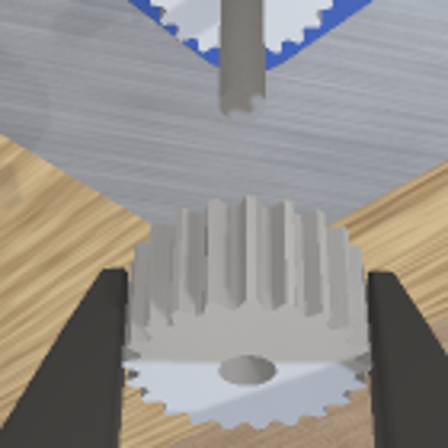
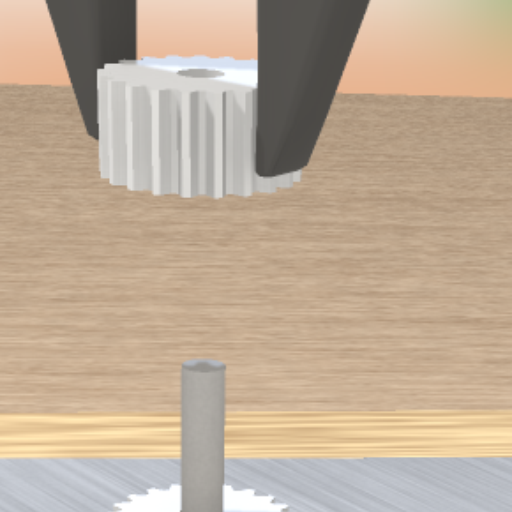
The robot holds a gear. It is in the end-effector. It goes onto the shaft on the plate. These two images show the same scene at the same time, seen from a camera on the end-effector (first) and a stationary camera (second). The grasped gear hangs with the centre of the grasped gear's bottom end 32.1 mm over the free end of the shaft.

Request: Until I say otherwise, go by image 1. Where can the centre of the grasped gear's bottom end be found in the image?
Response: x=247, y=272
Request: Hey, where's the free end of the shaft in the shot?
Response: x=242, y=105
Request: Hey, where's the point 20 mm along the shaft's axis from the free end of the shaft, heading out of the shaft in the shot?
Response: x=242, y=206
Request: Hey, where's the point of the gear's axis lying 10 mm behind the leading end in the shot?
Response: x=247, y=333
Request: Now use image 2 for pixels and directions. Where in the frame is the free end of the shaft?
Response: x=203, y=365
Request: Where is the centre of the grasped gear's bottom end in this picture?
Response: x=201, y=173
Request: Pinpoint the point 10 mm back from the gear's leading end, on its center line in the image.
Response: x=201, y=111
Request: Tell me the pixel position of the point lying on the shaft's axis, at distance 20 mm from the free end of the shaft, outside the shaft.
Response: x=204, y=247
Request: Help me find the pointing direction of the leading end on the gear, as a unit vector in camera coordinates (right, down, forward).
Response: [-0.05, 0.92, 0.40]
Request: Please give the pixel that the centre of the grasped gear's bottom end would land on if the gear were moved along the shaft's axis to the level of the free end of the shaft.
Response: x=199, y=365
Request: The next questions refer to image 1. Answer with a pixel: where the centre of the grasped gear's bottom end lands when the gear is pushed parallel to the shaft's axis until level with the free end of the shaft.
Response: x=245, y=103
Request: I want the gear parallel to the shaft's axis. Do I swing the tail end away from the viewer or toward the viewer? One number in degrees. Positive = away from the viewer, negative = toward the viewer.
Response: 1
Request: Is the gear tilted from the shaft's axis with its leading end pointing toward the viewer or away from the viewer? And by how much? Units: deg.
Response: 1° away
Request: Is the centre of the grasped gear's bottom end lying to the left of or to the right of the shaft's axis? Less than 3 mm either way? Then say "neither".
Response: neither
